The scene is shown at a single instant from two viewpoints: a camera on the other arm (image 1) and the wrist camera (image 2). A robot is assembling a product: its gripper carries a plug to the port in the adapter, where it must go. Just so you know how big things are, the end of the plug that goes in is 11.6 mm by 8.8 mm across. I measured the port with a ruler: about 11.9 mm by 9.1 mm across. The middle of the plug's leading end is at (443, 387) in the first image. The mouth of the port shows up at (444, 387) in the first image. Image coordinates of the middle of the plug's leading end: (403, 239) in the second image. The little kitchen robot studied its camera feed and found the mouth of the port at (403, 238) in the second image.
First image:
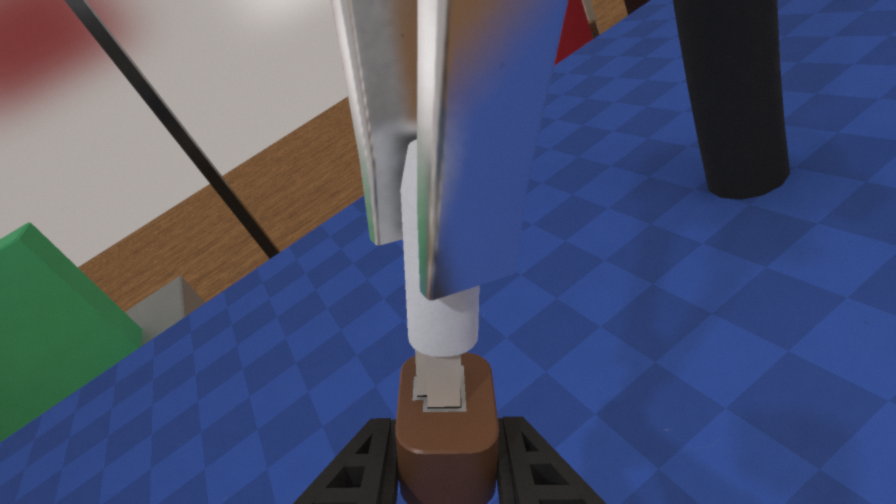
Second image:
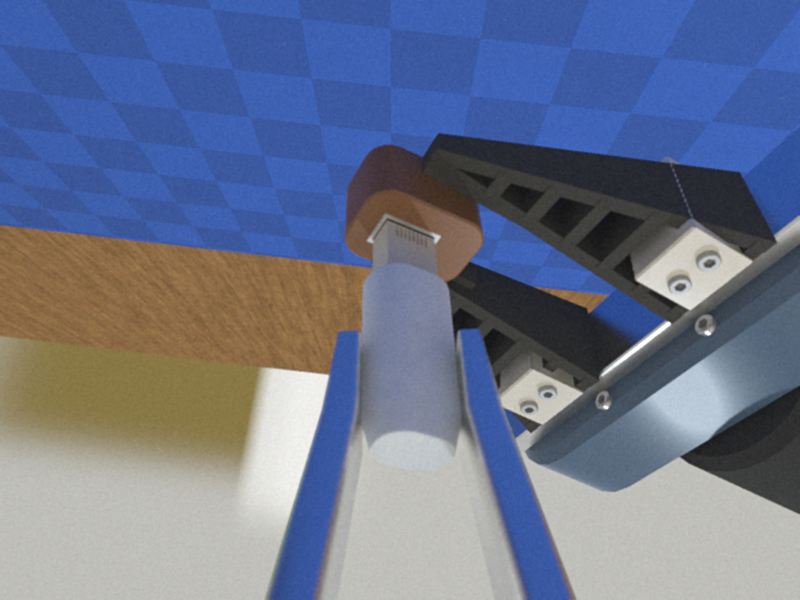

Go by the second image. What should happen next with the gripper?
It's lined up and straight, so slide it straight in.
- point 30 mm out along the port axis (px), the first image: (442, 265)
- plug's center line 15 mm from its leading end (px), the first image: (443, 330)
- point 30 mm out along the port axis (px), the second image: (408, 346)
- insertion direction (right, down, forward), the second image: [-0.03, -0.73, 0.68]
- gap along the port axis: 0.2 mm
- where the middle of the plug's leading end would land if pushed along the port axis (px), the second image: (403, 239)
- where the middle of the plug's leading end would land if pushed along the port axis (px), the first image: (443, 387)

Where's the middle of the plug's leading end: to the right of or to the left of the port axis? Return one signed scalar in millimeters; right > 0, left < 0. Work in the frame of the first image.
-0.1
